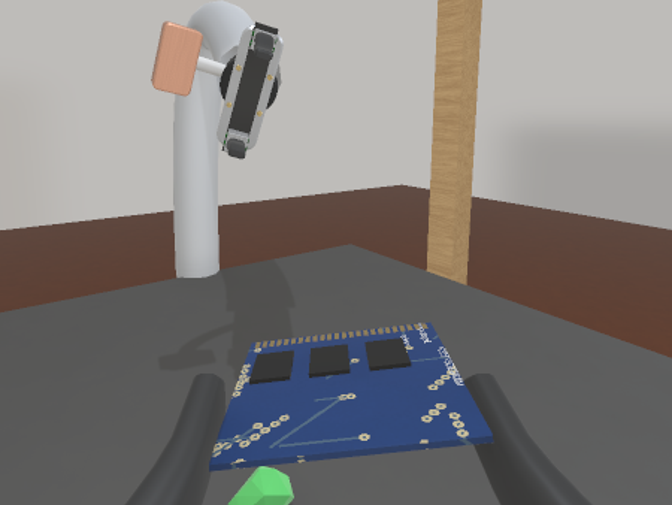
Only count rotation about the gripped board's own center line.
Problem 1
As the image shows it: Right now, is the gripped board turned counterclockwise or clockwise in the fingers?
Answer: Counterclockwise
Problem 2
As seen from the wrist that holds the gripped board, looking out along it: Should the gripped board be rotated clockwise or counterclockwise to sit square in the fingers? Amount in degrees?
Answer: 8° clockwise
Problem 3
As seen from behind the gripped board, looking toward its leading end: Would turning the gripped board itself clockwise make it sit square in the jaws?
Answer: Yes
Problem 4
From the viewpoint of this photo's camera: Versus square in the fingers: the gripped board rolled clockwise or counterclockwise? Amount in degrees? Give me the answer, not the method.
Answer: 8° counterclockwise
